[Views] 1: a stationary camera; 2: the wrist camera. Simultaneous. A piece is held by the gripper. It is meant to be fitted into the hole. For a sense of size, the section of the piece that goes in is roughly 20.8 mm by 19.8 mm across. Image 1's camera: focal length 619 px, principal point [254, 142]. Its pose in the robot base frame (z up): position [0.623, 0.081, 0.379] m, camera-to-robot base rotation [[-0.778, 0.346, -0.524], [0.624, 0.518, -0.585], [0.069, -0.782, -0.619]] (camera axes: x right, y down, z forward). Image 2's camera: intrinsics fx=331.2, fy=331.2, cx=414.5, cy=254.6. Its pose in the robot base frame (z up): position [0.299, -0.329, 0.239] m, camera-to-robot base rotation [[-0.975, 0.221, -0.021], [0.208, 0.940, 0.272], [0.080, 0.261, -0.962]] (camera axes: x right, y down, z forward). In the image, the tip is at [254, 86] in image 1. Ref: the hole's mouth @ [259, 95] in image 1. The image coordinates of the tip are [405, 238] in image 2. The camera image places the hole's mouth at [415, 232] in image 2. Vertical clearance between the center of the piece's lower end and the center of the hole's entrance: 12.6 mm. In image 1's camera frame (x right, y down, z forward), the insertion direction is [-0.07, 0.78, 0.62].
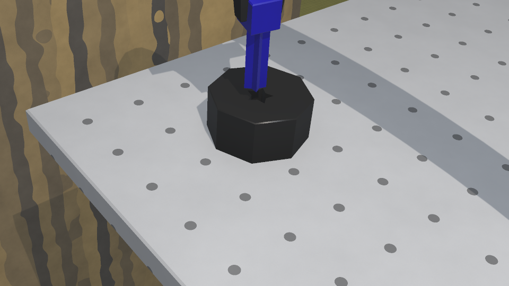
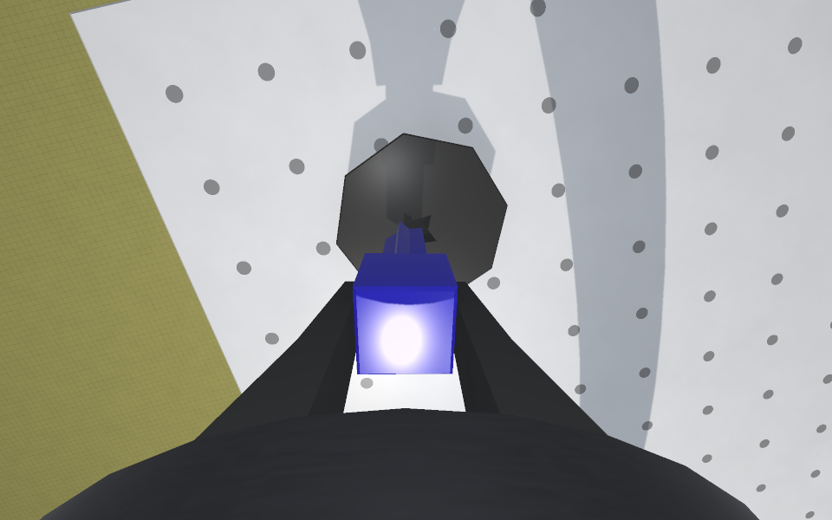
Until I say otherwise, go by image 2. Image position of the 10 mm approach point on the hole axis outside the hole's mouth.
[417, 235]
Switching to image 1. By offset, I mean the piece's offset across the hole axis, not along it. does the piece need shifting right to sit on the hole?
yes
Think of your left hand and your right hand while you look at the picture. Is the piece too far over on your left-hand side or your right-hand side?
It's too far over on the left-hand side.
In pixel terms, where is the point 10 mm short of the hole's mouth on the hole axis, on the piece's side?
[260, 86]
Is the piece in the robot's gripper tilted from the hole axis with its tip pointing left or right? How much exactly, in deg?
1° right
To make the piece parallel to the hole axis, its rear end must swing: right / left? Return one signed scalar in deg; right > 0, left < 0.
1
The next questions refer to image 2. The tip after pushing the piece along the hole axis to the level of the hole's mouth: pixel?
[404, 233]
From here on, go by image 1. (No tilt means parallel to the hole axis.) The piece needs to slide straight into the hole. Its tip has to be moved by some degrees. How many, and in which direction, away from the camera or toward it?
5 degrees, toward the camera.
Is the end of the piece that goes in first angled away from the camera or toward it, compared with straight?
away
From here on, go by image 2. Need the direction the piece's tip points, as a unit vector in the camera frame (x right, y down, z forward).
[-0.03, -0.32, 0.95]
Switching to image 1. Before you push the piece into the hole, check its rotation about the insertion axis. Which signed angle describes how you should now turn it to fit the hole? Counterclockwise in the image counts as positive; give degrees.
+13°
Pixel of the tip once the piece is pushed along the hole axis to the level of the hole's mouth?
[253, 97]
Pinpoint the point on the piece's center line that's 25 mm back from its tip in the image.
[255, 64]
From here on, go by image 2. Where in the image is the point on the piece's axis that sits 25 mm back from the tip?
[405, 252]
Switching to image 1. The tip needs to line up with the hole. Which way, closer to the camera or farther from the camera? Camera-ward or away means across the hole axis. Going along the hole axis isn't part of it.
farther
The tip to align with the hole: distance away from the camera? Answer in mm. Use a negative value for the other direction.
3.9
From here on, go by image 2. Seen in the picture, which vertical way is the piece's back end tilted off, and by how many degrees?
Down, 3°
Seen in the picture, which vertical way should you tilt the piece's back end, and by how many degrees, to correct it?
Up, 3°
